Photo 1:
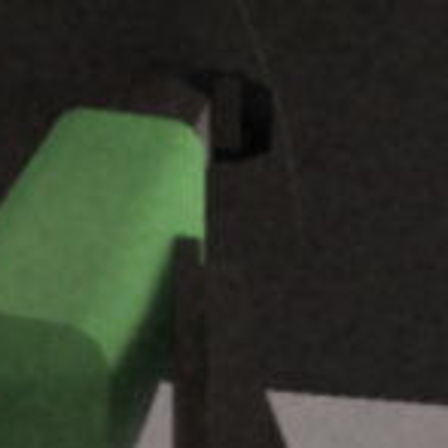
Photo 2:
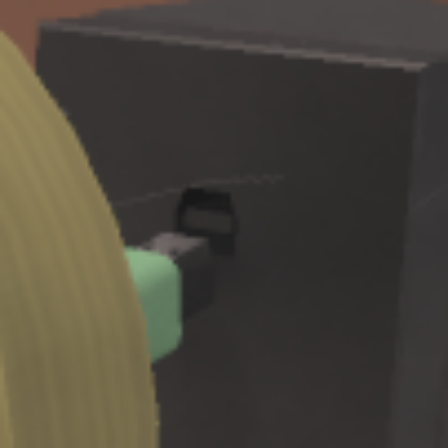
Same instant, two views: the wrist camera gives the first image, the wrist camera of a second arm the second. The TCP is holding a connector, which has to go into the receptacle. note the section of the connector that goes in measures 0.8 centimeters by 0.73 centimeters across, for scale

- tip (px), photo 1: (165, 123)
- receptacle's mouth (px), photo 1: (227, 117)
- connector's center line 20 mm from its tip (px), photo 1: (99, 254)
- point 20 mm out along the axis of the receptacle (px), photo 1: (213, 258)
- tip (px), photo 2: (186, 265)
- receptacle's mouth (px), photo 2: (205, 221)
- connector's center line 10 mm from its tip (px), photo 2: (142, 290)
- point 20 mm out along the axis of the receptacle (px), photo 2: (120, 247)
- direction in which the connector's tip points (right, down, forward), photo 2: [0.53, -0.31, 0.79]
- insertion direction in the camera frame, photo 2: [0.50, -0.19, 0.85]
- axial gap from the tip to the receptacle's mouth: 2.8 mm
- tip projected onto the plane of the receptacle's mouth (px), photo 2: (198, 262)
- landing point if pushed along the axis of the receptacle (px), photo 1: (169, 106)
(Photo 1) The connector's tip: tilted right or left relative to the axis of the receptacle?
right
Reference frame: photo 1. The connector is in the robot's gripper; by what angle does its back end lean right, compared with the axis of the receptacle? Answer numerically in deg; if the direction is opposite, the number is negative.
-8
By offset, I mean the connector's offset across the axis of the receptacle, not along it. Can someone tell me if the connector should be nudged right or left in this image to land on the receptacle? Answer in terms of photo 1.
It should be nudged right.
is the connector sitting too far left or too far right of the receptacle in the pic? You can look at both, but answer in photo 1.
too far left
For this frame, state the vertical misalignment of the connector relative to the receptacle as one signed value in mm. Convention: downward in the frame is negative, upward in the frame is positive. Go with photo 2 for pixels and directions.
-4.2 mm
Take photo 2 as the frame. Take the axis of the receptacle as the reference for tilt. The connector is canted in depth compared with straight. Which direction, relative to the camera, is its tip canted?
Toward the camera
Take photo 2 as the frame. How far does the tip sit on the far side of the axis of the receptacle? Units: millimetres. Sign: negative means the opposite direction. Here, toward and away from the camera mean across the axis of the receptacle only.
2.6
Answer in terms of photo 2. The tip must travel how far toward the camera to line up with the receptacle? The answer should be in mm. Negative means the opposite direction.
2.6
